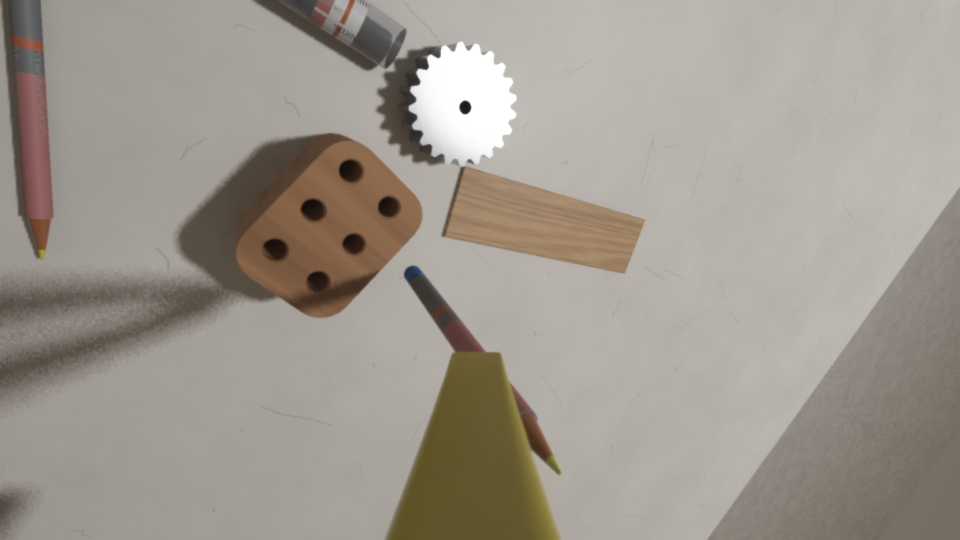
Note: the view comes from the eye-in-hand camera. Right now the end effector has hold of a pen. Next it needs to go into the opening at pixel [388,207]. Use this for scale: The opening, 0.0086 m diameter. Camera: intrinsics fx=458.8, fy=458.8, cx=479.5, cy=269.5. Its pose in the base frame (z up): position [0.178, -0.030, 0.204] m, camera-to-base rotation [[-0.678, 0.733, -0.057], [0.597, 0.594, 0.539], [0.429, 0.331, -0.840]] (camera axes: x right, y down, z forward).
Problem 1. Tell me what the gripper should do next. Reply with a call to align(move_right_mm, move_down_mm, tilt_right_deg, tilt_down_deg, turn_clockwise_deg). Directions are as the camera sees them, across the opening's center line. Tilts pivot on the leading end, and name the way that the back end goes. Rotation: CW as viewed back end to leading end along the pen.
align(-7.1, -28.5, 3, 0, 0)
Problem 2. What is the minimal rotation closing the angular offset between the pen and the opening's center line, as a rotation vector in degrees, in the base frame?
[-1, -2, 0]
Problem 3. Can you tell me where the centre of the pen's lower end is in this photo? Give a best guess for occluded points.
(411, 272)
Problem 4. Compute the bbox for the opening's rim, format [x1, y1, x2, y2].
[378, 197, 399, 217]
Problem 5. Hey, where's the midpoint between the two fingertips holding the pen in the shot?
(476, 371)
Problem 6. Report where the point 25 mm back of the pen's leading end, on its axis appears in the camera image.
(428, 295)
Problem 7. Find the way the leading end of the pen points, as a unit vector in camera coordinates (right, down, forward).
[-0.39, -0.35, 0.86]
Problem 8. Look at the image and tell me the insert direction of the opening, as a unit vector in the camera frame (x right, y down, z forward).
[-0.43, -0.33, 0.84]
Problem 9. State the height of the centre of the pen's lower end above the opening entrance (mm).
3.2
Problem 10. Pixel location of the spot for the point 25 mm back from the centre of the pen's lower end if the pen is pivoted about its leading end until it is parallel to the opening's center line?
(431, 294)
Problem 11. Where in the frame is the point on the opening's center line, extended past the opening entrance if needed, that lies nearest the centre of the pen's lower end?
(390, 209)
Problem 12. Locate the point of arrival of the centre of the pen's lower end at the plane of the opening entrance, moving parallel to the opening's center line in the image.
(409, 270)
